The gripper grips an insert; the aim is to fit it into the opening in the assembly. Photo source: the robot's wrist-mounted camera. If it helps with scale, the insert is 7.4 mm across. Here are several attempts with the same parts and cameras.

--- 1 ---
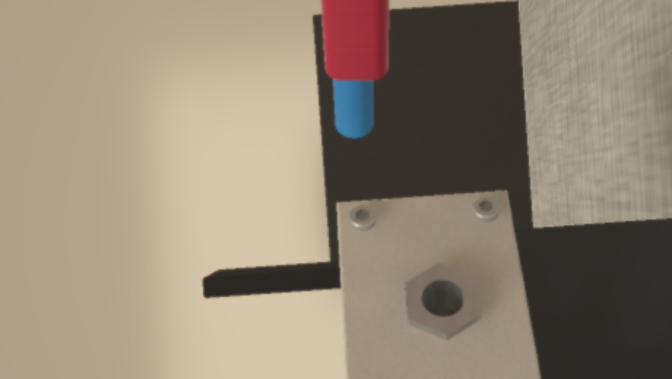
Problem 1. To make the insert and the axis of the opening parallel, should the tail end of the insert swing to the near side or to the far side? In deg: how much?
Far side, 1°
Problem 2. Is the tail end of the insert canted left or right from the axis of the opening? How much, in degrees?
Right, 2°
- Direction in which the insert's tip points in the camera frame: [0.01, 0.56, 0.83]
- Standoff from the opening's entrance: 26.0 mm

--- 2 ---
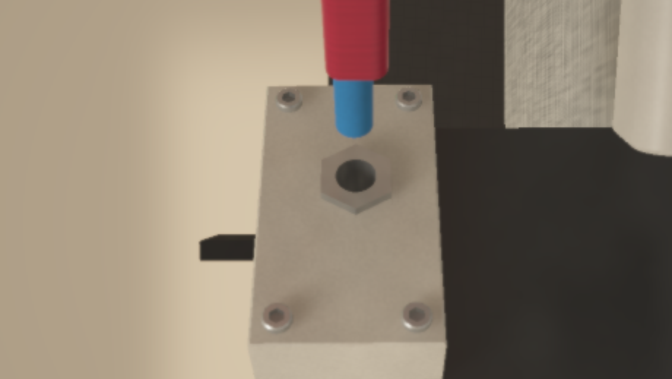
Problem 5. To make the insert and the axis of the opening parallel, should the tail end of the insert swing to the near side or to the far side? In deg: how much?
0°
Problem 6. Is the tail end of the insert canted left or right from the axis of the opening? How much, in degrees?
0°
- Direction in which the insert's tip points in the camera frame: [0.01, 0.56, 0.83]
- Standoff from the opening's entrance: 17.0 mm

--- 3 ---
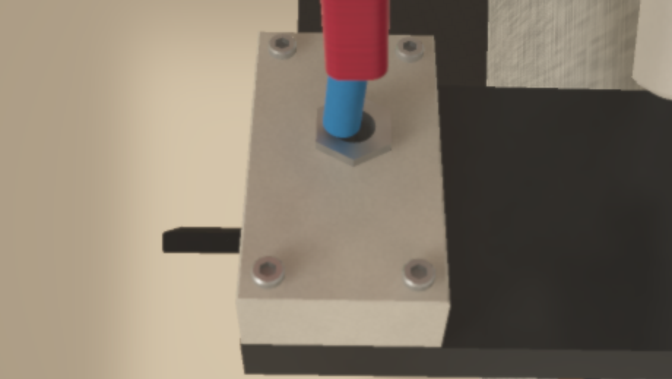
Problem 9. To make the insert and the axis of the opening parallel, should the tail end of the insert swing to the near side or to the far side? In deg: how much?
0°
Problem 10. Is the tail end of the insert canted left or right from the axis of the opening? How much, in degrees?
Right, 4°
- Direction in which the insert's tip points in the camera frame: [-0.11, 0.56, 0.82]
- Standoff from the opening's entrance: 1.0 mm

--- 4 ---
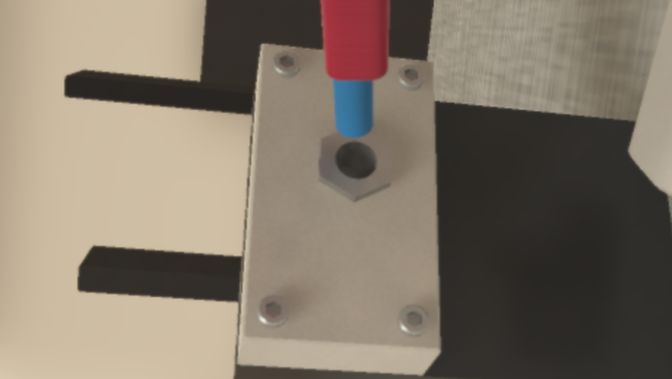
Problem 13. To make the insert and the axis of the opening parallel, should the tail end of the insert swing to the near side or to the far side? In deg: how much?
Near side, 6°
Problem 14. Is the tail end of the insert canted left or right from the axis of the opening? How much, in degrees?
Left, 12°
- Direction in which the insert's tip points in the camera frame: [0.01, 0.56, 0.83]
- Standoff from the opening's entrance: 8.9 mm
